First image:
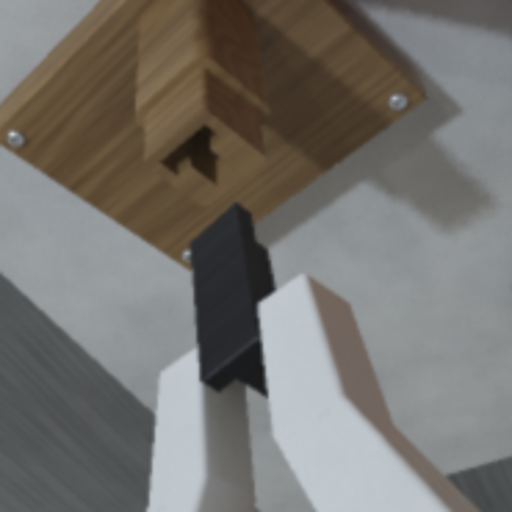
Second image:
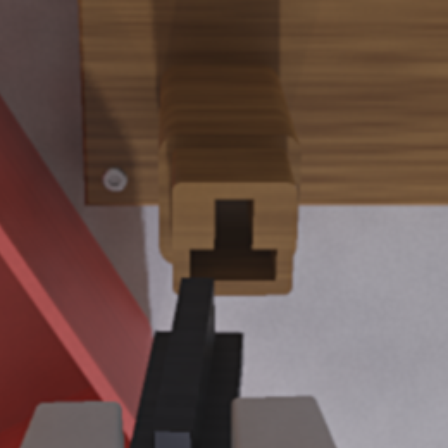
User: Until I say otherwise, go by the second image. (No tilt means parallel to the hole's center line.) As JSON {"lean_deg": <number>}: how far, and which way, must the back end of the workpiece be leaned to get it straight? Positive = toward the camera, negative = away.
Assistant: {"lean_deg": 3}

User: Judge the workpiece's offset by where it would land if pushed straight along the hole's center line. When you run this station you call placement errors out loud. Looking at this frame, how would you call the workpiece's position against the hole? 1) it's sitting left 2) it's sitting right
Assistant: 1

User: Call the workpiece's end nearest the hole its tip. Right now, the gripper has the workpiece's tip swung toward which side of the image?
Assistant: Right

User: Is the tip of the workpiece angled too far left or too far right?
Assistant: Too far right

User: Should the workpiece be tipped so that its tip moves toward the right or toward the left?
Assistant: Its tip should move toward the left.

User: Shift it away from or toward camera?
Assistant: Away

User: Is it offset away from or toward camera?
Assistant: Toward
